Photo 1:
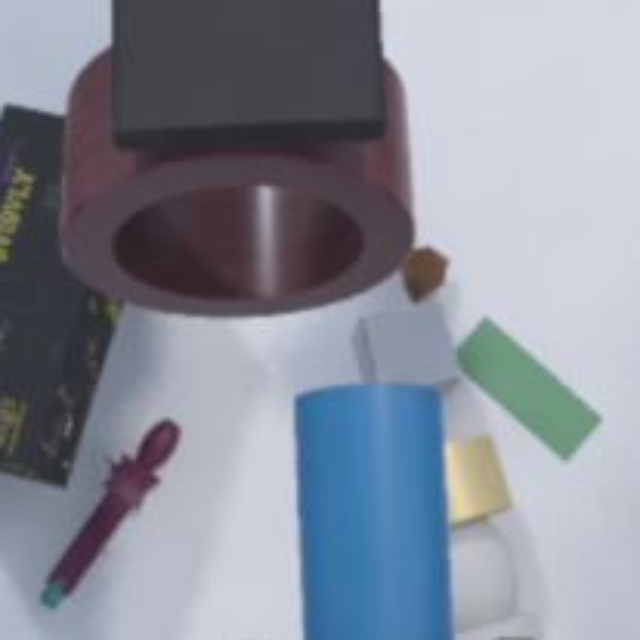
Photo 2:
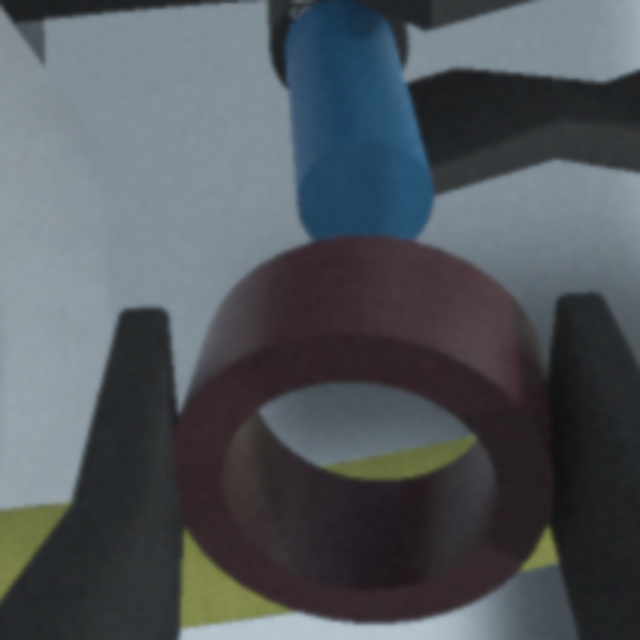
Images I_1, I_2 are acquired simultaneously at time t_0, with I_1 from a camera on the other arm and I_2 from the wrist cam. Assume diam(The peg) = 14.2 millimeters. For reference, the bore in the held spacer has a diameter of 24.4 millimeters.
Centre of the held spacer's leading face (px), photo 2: [373, 385]
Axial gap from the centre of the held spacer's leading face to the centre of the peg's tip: 15.5 mm
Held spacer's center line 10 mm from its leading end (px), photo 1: [237, 160]
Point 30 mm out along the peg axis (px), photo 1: [354, 107]
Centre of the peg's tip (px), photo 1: [367, 397]
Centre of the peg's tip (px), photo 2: [365, 201]
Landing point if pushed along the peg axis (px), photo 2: [361, 297]
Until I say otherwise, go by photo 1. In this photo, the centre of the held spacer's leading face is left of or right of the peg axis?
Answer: Left
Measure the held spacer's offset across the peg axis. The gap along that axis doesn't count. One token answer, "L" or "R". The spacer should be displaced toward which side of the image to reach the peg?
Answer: R
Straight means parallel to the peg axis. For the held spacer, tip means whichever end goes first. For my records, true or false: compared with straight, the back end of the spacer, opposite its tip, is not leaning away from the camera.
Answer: False
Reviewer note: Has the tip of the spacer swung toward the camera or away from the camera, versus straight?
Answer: The tip has swung 10° toward the camera.
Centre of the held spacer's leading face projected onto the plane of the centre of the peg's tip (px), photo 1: [243, 403]
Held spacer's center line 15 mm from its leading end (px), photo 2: [359, 486]
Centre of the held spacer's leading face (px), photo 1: [238, 247]
